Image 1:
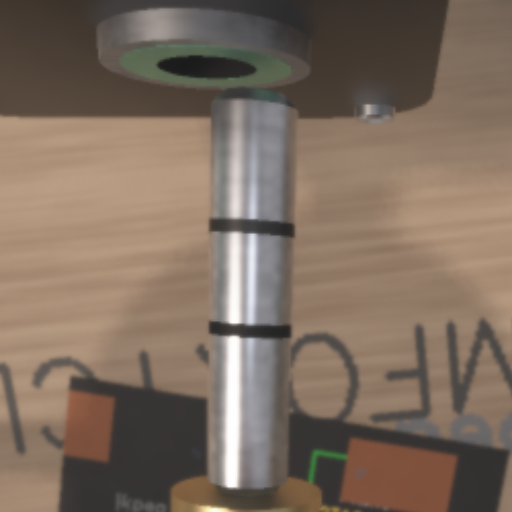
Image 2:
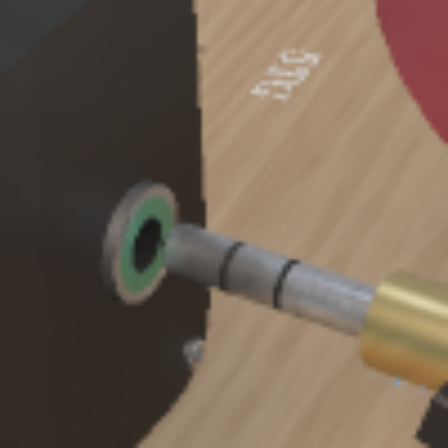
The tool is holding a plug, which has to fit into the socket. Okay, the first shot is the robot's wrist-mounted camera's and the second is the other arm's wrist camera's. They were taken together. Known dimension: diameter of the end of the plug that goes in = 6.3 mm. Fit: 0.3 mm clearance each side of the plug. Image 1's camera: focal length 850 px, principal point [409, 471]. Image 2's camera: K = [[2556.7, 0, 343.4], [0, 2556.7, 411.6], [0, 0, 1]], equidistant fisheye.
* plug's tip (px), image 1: [255, 94]
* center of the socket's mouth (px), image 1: [207, 67]
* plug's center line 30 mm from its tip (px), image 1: [247, 490]
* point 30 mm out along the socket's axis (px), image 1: [227, 477]
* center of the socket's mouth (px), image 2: [146, 244]
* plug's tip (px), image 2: [170, 245]
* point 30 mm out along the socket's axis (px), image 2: [371, 310]
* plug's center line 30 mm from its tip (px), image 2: [386, 319]
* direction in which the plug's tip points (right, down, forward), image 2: [-0.86, -0.31, 0.41]
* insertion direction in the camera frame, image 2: [-0.89, -0.28, 0.37]
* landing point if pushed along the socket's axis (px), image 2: [160, 242]
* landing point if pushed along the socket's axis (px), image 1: [254, 72]

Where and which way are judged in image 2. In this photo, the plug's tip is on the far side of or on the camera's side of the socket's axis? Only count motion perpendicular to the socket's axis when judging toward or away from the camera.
far side

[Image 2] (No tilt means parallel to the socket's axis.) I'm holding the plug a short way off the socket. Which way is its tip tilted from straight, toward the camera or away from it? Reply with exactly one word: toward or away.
away

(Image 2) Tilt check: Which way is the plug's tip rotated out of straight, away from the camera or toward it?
The tip is rotated 3° away from the camera.

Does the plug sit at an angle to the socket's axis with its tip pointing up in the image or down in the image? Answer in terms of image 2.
up

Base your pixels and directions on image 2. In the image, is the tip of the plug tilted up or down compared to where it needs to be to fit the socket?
up
